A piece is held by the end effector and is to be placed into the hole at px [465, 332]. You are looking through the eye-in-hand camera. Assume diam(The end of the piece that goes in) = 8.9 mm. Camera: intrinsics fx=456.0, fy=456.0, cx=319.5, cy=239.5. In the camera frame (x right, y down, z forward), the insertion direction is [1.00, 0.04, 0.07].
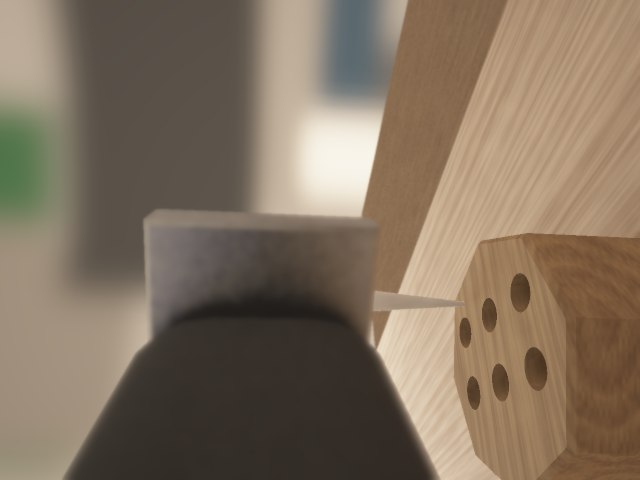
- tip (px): (464, 304)
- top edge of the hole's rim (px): (464, 317)
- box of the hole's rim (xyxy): [459, 317, 471, 347]
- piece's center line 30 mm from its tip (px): (390, 301)
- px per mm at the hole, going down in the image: 2.5
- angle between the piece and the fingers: 93°
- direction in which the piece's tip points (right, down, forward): [1.00, 0.04, 0.07]
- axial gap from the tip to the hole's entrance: 1.8 mm
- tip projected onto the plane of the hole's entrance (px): (468, 304)
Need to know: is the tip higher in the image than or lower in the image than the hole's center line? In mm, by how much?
higher, 11.3 mm
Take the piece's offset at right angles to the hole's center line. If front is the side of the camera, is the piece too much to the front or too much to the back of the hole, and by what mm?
Too much to the front, 4.3 mm.
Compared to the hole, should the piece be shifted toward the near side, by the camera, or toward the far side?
Toward the far side, 4.3 mm.
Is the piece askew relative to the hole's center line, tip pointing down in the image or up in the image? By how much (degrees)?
0°
